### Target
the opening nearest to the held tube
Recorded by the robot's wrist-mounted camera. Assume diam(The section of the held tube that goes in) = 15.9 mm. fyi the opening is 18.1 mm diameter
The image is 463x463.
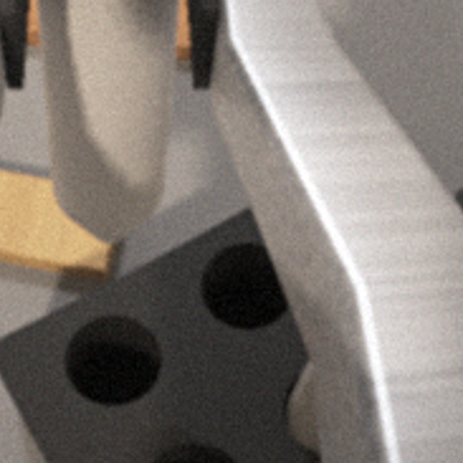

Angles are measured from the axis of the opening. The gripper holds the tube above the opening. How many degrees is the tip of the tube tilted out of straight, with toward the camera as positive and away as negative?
+5.8°

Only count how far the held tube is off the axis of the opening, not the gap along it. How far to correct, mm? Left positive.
2 mm

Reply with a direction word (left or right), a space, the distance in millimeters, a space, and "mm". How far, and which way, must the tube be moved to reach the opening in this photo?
left 2 mm

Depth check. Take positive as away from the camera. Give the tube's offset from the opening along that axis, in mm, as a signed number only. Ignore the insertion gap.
+10

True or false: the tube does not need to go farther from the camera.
True

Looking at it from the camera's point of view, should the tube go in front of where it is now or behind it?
front

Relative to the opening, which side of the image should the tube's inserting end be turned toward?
Right

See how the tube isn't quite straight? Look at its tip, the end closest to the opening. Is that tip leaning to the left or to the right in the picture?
Left
